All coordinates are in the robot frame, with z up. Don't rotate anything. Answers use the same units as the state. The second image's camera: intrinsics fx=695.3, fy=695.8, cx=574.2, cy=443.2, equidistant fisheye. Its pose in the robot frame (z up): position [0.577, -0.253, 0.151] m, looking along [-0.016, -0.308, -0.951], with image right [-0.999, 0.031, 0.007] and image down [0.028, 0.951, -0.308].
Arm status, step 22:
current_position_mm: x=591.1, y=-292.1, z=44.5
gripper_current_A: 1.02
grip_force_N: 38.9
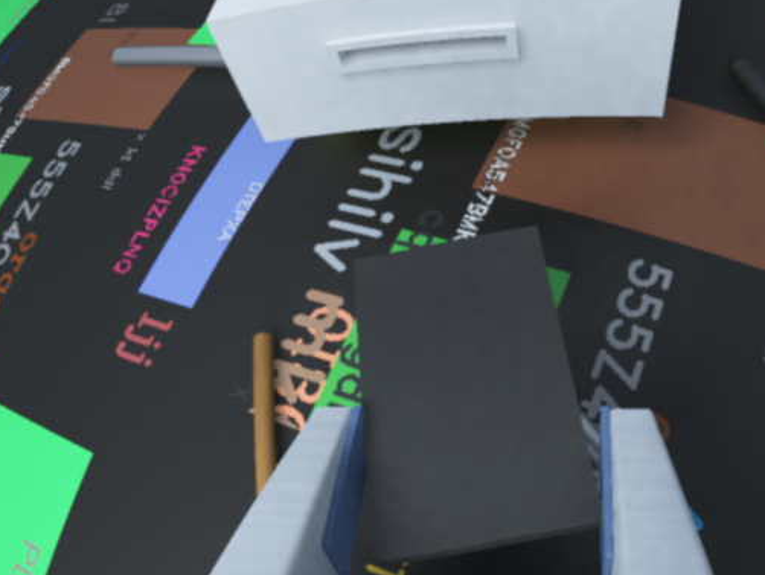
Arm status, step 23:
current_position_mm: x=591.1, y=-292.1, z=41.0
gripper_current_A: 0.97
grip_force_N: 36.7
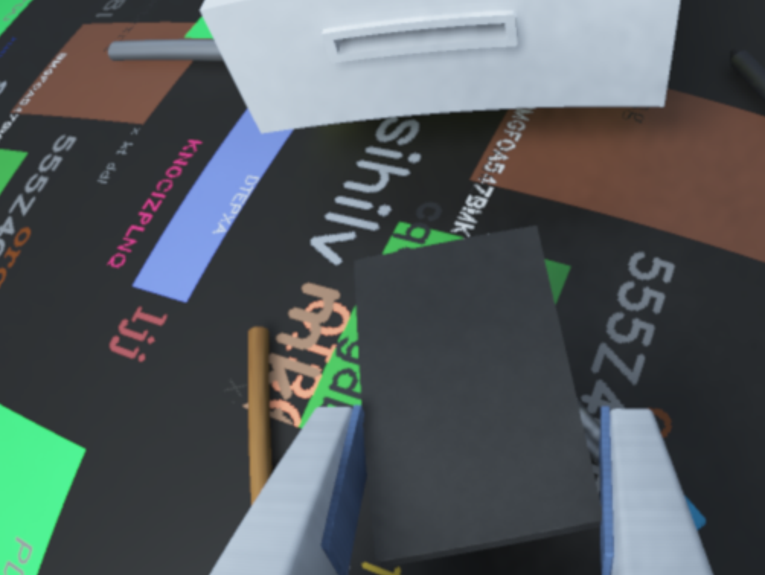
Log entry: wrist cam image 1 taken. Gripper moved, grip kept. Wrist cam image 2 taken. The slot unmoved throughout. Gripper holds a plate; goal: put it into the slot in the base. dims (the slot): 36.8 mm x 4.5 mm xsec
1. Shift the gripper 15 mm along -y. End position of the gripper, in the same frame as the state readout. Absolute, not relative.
x=591.1, y=-307.1, z=41.0
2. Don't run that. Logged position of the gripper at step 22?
x=591.1, y=-292.1, z=44.5
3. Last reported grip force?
36.7 N
